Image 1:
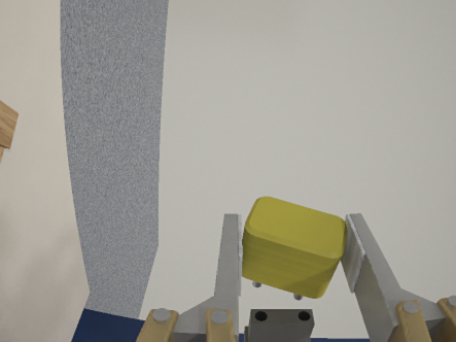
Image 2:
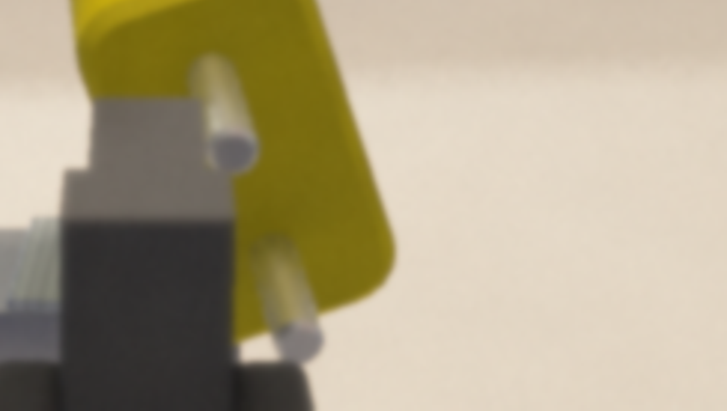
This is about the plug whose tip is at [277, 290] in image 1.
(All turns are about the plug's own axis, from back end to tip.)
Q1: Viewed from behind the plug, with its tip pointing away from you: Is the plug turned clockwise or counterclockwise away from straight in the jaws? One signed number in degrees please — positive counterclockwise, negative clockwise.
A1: -19

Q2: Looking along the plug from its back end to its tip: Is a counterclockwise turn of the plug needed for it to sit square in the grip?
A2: yes

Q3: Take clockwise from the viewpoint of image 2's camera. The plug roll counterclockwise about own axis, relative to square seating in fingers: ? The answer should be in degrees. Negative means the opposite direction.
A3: 19

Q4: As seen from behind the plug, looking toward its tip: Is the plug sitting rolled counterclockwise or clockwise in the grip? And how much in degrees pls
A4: clockwise, 19°

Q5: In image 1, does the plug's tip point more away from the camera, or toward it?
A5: away
